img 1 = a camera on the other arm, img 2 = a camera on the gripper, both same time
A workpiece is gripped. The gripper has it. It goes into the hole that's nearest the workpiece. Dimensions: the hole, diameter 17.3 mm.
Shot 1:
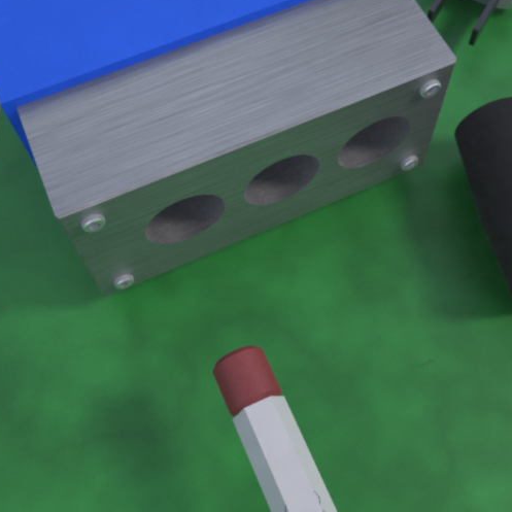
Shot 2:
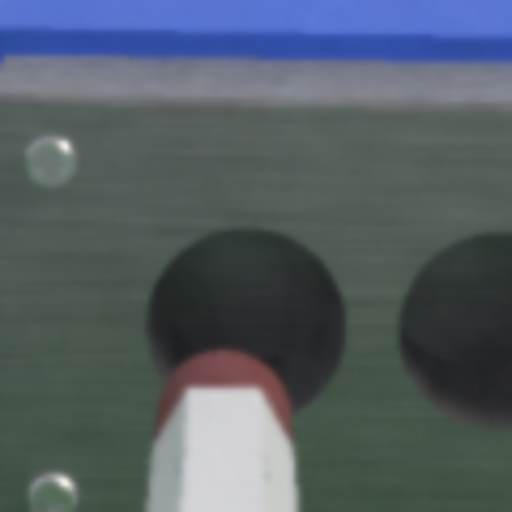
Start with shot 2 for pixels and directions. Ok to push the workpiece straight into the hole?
Yes. It's lined up and straight, so guide it straight in.
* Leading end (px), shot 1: (235, 356)
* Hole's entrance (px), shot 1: (185, 219)
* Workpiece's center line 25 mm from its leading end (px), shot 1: (292, 485)
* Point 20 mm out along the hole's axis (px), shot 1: (223, 303)
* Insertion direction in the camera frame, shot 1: [-0.41, -0.80, 0.43]
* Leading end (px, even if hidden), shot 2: (223, 413)
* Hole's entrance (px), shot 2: (246, 327)
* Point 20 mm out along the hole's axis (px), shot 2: (247, 381)
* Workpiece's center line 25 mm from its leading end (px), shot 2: (222, 500)
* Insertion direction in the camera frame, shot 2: [-0.02, -0.33, 0.94]
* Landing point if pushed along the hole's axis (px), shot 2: (224, 328)
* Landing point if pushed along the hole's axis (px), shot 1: (177, 223)
